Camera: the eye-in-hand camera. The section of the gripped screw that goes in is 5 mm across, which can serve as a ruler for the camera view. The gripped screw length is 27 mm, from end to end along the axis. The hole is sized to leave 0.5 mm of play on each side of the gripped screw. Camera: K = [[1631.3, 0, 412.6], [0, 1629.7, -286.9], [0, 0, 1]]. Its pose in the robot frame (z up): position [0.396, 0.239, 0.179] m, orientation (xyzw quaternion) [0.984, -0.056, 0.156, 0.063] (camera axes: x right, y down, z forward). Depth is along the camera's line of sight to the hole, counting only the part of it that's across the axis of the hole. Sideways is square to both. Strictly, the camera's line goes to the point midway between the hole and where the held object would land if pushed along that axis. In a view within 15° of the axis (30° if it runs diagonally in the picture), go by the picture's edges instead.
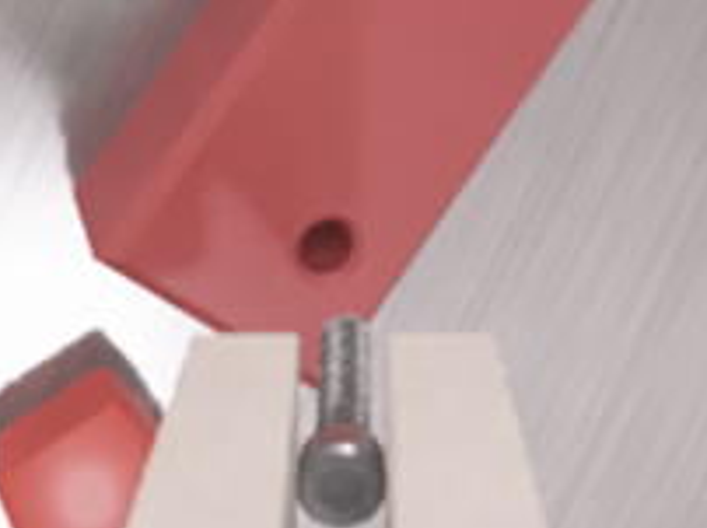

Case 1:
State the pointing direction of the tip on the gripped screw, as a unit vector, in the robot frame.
[0.29, -0.03, -0.96]
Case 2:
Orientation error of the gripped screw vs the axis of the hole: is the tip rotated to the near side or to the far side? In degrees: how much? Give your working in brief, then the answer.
Tip at (345, 335)
20 mm back along its center line: (342, 446)
If it were straight, that would be at (407, 440)
The difference has a component of 27.3 px to the near side
At about 9.8 px/mm, that's 27.3 / 9.8 = 2.8 mm
Its rear end leans asin(2.8 / 20) = 8° that way, so its tip points to the far side
=> far side, 8°
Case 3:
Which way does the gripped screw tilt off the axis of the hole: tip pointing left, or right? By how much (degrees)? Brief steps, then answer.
Tip at (345, 335)
20 mm back along its center line: (342, 446)
If it were straight, that would be at (407, 440)
The difference has a component of 58.7 px left
At about 11.6 px/mm, that's 58.7 / 11.6 = 5.1 mm
Its rear end leans asin(5.1 / 20) = 15° that way, so its tip points right
=> right, 15°
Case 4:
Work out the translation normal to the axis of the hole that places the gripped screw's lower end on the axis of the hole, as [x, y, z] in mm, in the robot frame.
[1.1, 4.9, 0.0]
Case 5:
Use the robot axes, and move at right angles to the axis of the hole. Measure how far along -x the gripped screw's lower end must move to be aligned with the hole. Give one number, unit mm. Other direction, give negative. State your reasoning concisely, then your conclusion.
Move right ≈ 3.0 mm, along [0.92, 0.39, 0.00]
Move to the far side ≈ -4.1 mm, along [0.39, -0.92, 0.00]
x: 3.0 × 0.92 + -4.1 × 0.39 = 1.2 mm
=> -1.2
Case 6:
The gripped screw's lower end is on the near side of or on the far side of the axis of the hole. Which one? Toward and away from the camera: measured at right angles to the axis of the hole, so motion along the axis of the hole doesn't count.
far side
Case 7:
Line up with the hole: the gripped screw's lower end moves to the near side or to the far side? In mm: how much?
near side, 4.1 mm
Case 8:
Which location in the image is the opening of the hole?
(328, 251)
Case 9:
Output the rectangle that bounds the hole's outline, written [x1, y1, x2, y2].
[301, 224, 355, 278]
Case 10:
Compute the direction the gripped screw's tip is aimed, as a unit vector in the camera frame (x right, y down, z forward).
[-0.03, -0.11, 0.99]
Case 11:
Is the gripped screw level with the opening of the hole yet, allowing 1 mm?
no
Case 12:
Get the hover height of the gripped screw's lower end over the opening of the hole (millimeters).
8.7 mm
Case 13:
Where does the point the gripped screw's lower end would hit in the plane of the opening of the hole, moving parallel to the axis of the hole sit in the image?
(322, 297)
